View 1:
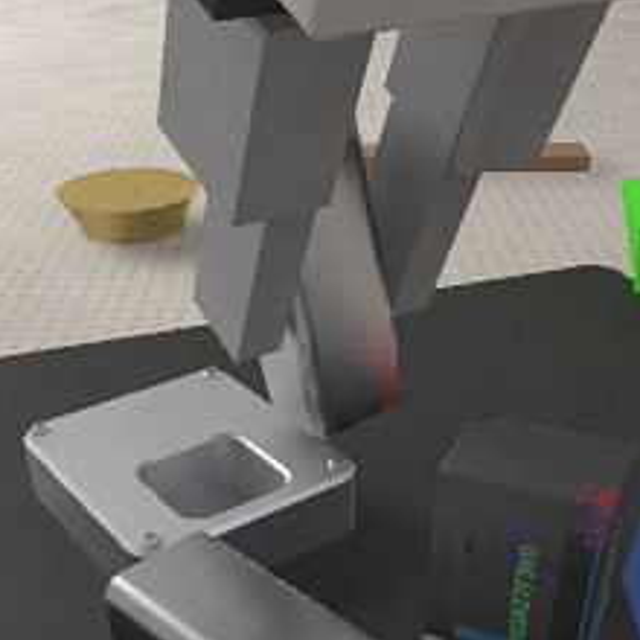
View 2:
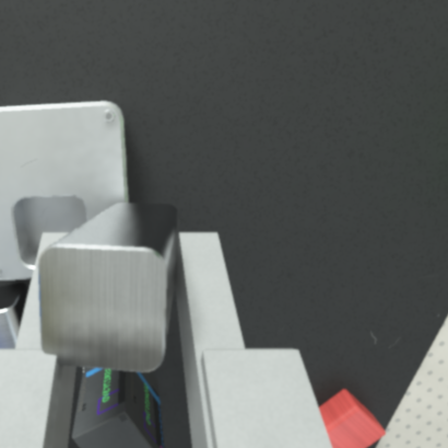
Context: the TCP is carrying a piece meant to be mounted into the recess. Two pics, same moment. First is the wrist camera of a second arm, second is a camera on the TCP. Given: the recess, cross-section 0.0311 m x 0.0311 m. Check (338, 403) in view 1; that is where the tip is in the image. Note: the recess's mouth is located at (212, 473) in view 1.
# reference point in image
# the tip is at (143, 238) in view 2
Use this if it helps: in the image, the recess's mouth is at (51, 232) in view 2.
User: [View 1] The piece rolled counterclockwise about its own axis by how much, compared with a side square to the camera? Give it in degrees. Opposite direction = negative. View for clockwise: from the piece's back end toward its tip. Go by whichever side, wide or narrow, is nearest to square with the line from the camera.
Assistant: 28
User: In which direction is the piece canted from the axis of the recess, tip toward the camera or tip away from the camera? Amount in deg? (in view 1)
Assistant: Toward, 2 degrees
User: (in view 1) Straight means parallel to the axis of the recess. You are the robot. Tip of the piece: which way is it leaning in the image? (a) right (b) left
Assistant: a
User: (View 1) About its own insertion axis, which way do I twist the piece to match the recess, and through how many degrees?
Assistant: Counterclockwise, through 3 degrees.
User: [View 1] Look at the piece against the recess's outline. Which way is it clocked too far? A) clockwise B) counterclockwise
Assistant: A
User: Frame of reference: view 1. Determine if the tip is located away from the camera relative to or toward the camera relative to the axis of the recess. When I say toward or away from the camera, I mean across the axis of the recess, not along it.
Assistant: Away
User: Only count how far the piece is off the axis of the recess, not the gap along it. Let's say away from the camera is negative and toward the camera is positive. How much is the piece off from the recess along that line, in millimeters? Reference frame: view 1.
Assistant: -20.2 mm
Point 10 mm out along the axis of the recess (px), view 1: (209, 440)
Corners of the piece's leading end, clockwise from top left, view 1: (270, 409), (351, 369), (410, 396), (324, 441)
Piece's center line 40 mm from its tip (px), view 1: (307, 261)
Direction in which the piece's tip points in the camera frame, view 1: [0.21, 0.79, 0.57]
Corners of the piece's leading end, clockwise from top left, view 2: (110, 203), (178, 205), (176, 272), (110, 268)
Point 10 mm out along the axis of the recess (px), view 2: (47, 240)
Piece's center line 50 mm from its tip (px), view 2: (123, 271)
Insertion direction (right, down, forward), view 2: [0.00, -0.31, 0.95]
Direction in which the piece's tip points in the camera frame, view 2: [0.15, -0.19, 0.97]
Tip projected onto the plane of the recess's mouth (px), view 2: (143, 231)
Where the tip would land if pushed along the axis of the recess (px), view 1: (338, 429)
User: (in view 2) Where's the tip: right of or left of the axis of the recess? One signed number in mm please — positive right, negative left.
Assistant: 38.4
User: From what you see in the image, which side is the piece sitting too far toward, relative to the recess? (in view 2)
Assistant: The right
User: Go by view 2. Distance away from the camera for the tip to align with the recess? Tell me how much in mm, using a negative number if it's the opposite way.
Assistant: 10.1
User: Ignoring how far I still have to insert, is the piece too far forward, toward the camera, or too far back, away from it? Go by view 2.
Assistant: It's too far forward.
